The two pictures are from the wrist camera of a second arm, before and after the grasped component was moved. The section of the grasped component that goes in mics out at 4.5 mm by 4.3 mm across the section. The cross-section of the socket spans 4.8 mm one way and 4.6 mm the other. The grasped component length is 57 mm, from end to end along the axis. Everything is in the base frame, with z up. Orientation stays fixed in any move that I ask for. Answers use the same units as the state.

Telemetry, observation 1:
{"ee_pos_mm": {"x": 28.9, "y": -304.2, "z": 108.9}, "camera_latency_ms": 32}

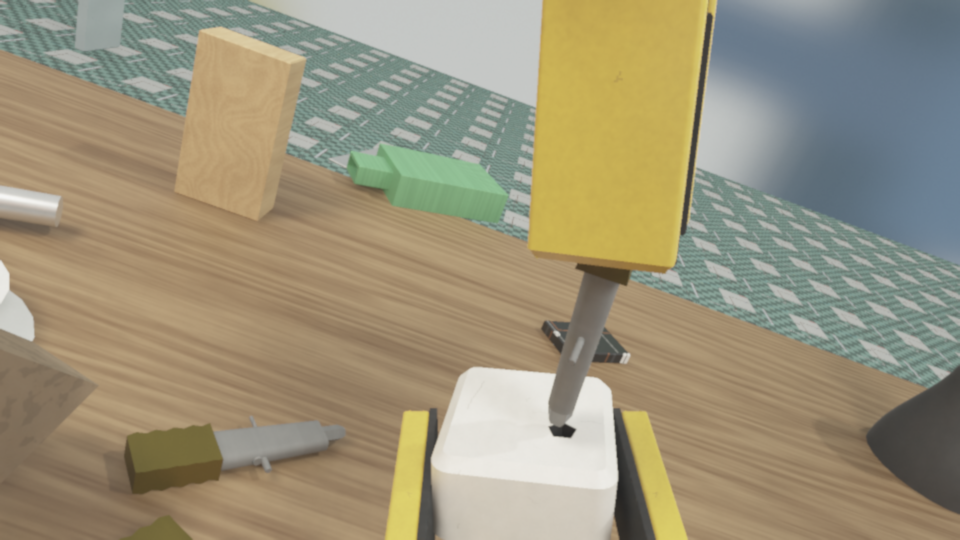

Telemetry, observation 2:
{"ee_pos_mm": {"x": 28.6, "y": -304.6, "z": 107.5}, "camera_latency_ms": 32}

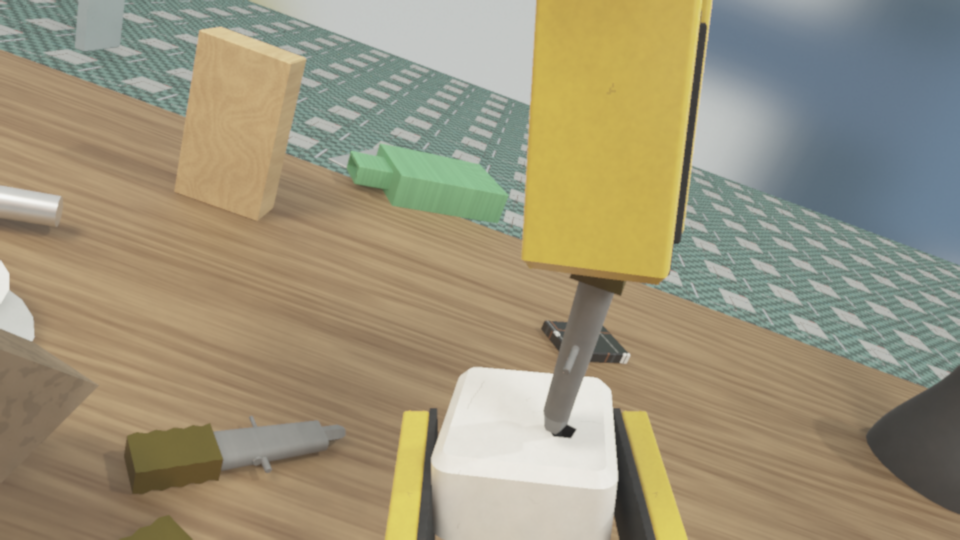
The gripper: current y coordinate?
-304.6
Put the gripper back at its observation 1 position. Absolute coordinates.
{"x": 28.9, "y": -304.2, "z": 108.9}
